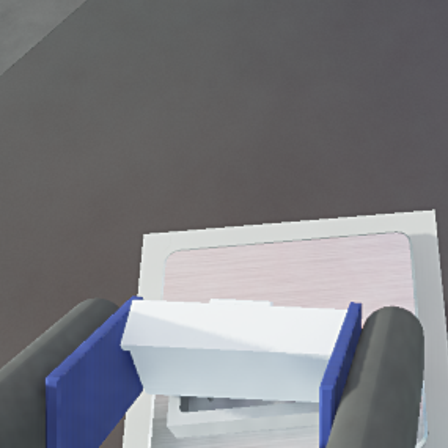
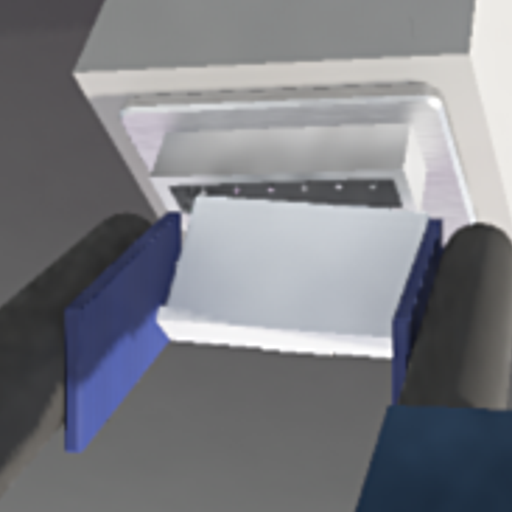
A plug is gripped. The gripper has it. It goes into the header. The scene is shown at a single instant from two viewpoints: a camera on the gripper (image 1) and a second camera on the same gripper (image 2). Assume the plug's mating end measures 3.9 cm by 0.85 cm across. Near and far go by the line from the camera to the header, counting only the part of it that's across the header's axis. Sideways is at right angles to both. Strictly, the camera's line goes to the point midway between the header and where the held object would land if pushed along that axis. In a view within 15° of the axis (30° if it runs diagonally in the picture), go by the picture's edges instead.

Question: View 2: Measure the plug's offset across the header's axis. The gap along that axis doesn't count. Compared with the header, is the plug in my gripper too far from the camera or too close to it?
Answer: It's too close to the camera.
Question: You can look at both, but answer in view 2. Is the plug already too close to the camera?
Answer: Yes
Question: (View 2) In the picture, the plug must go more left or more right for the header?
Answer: More left
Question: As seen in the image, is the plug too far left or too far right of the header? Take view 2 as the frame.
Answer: Too far right
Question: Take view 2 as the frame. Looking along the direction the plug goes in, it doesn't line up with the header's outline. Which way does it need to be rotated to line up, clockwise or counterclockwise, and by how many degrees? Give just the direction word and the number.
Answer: counterclockwise 7
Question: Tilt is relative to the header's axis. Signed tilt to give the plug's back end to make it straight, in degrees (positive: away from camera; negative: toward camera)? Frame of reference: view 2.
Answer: -10°
